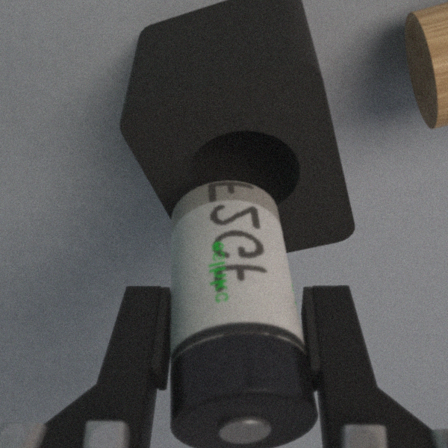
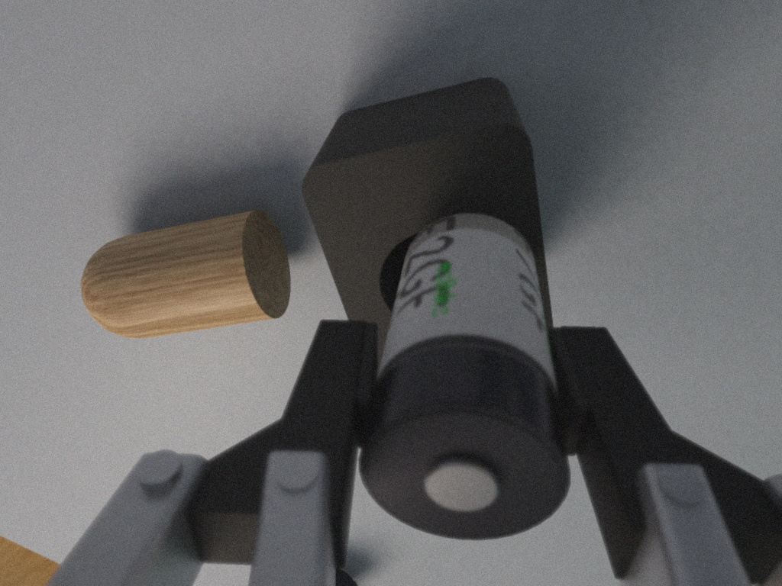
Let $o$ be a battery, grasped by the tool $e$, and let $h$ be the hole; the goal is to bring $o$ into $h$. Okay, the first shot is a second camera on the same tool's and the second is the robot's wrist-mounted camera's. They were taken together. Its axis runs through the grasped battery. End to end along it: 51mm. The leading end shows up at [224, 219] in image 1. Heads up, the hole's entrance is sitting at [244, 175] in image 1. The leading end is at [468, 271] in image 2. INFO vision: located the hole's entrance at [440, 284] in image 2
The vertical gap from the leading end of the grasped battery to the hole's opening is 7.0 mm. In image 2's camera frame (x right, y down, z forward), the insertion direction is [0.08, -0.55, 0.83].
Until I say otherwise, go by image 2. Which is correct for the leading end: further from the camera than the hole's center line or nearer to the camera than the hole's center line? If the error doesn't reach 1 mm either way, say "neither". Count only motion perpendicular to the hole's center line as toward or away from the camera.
nearer

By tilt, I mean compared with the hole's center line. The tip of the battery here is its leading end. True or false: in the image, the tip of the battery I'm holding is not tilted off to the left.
True

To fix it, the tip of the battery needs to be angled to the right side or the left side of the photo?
It needs to be angled to the left side.

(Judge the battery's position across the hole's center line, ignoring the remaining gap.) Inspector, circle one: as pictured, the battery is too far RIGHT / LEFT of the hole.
Right

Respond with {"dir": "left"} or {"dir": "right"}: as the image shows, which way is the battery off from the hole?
{"dir": "right"}

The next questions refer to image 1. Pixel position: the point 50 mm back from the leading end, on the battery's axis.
[244, 426]

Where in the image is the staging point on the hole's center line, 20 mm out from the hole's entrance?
[247, 237]

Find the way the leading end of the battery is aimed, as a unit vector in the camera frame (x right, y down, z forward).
[-0.06, -0.69, 0.72]

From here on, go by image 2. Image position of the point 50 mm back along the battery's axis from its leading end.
[461, 480]

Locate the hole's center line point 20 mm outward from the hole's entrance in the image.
[440, 341]

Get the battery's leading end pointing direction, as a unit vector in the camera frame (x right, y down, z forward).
[0.14, -0.55, 0.83]

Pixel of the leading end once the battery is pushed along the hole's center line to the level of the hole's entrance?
[467, 254]

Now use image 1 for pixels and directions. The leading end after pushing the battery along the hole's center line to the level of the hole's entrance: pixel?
[224, 199]

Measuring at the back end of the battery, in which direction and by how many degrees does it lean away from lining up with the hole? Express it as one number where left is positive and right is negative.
-3.3°

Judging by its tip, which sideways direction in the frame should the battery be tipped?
Right
